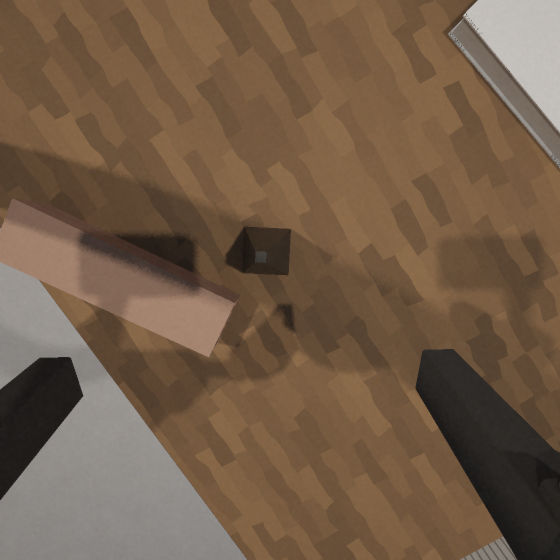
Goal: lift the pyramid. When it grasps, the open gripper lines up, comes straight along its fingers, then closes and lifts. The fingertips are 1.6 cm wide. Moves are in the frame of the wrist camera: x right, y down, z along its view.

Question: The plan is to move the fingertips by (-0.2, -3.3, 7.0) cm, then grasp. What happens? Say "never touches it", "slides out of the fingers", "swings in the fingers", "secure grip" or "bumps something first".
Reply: secure grip
